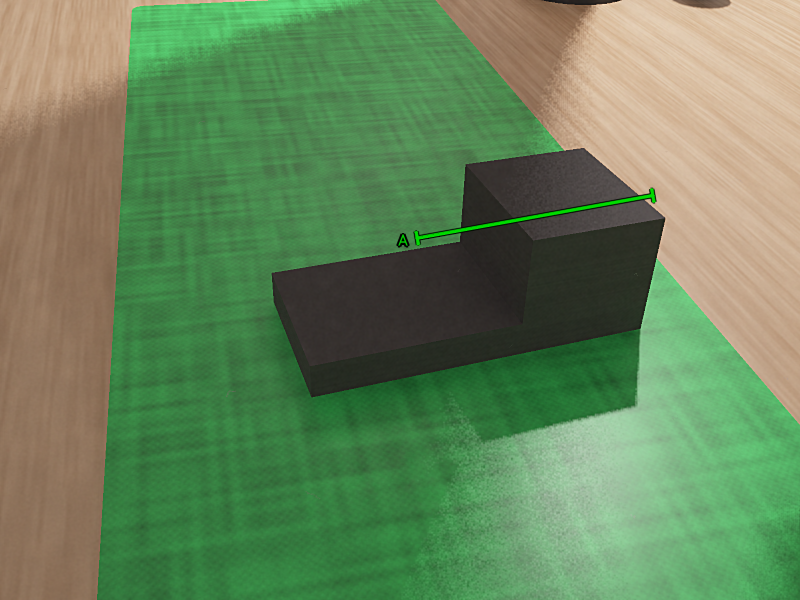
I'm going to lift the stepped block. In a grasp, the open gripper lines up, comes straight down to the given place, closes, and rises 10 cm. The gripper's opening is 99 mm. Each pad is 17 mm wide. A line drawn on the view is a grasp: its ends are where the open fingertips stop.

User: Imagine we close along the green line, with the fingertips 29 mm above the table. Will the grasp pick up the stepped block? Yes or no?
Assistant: Yes

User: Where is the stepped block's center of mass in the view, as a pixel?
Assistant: [505, 265]
